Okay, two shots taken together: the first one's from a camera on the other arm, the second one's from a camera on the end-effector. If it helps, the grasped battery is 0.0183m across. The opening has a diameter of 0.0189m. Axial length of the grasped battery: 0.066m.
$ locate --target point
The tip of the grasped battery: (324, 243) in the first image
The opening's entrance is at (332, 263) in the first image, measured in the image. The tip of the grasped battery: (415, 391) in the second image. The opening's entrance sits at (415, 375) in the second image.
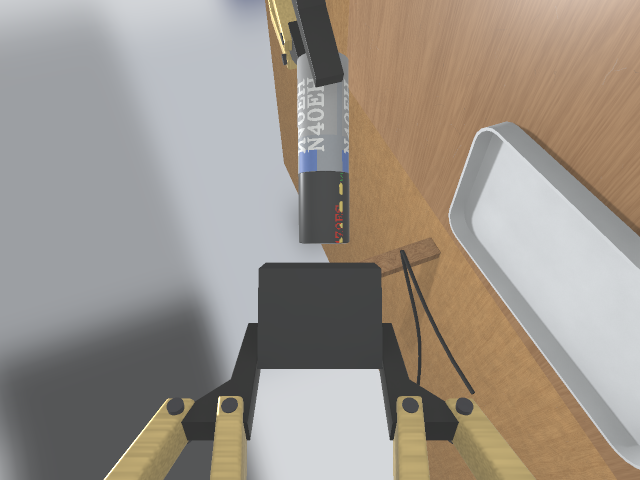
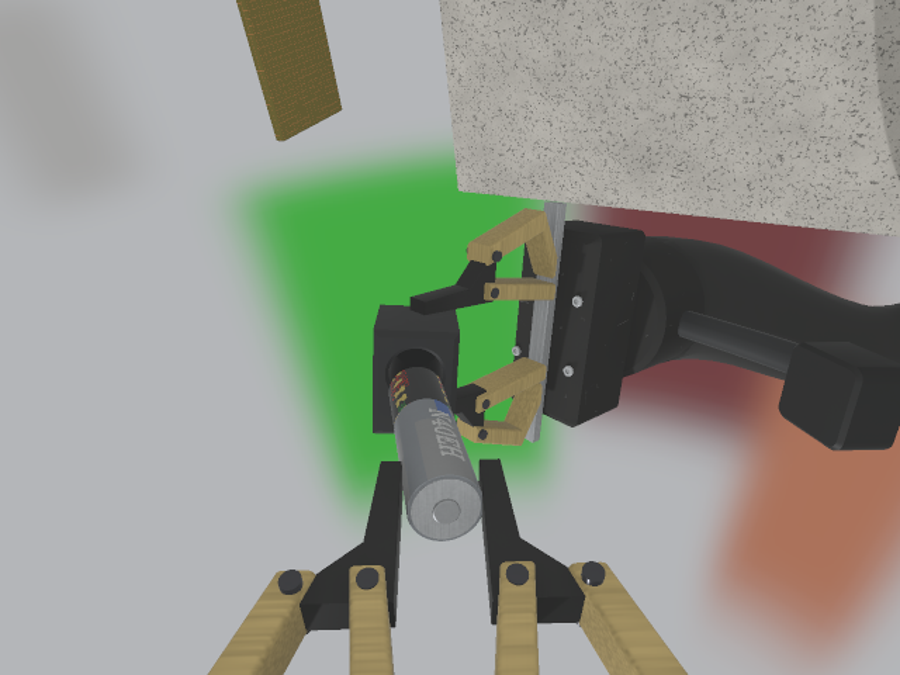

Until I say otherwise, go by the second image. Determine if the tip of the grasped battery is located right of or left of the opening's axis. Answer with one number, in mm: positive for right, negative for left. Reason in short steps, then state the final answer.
Tip at (415, 391), opening at (415, 375)
Gap along the axis ≈ 7.4 mm
Pushed straight in, it lands at (416, 382)
Its miss has a component of 0.8 px right
Scale that way ≈ 2.87 px/mm
Offset = 0.8 / 2.87 = 0.3 mm
Answer: 0.3
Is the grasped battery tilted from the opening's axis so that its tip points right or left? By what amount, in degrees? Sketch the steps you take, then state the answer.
Tip at (415, 391)
50 mm back along its center line: (436, 473)
If it were straight, that would be at (413, 472)
The difference has a component of 23.6 px right
At about 3.92 px/mm, that's 23.6 / 3.92 = 6.0 mm
Its rear end leans asin(6.0 / 50) = 7° that way, so its tip points left
Answer: Left, 7 degrees
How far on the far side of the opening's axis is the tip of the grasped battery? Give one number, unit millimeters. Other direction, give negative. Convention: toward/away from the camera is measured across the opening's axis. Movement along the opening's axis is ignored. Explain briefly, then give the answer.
The second image: tip at (415, 391), opening at (415, 375)
The first image: tip at (324, 243), opening at (332, 263)
Let g be the gap along the axis, d the offset away from the second image's camera, and s the offset to the right in the second image
s ≈ 0.3 mm
In the second image it looks 5.5 mm out along the axis: 0.39 g + 0.92 d = 5.5
In the first image it looks 7.4 mm out along the axis: 1.0 g + 0.02 s = 7.4
Solving: g = 7.4 mm, d = 2.8 mm
Answer: 2.8
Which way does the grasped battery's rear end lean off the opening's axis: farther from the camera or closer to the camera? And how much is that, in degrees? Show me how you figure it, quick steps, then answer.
Tip at (415, 391)
50 mm back along its center line: (436, 473)
If it were straight, that would be at (413, 472)
The difference has a component of 1.5 px farther from the camera
At about 3.41 px/mm, that's 1.5 / 3.41 = 0.4 mm
Its rear end leans asin(0.4 / 50) = 0° that way
Answer: 0 degrees
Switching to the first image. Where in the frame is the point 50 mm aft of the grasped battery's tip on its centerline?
(323, 103)
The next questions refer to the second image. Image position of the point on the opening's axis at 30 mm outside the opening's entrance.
(414, 413)
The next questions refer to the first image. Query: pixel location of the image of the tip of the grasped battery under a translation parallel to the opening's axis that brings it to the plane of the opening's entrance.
(324, 263)
